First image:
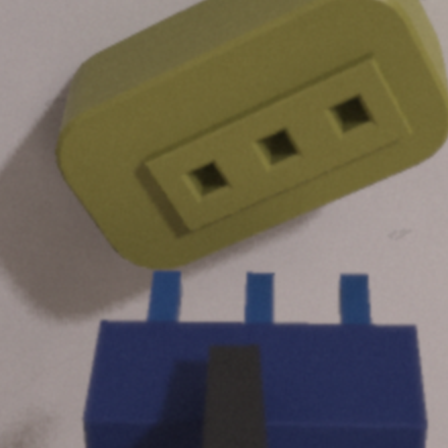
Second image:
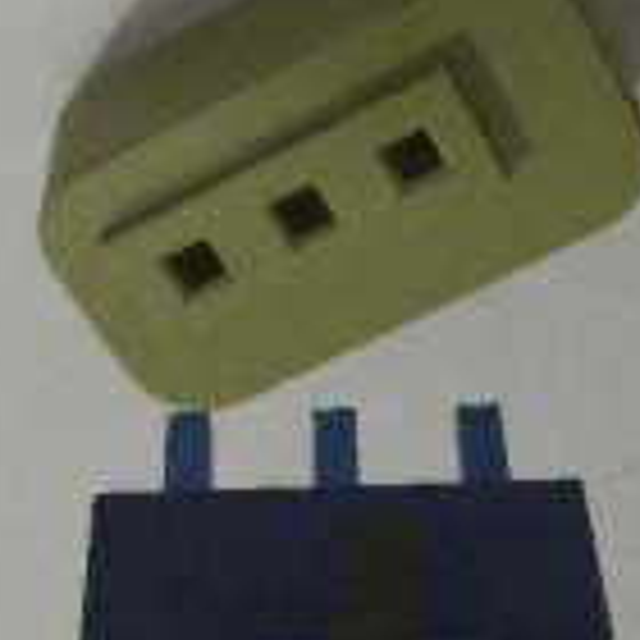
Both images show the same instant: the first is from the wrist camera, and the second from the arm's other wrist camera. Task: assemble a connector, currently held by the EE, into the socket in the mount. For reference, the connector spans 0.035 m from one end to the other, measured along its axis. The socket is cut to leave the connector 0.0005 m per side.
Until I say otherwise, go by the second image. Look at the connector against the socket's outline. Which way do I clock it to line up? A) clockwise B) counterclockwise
B

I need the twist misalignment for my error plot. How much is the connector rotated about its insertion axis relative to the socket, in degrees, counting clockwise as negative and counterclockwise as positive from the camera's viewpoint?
-28.1°

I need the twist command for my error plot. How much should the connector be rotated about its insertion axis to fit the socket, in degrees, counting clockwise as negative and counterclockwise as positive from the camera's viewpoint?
28.1°

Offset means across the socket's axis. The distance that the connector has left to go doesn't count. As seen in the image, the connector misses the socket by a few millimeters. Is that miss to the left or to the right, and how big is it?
To the right, 2 mm

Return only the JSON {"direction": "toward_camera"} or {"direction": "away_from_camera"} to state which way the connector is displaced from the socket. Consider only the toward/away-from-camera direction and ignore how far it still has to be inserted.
{"direction": "away_from_camera"}

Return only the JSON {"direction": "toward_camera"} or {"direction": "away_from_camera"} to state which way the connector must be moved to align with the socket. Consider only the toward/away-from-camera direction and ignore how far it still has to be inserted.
{"direction": "toward_camera"}

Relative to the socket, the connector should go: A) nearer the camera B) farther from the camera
A
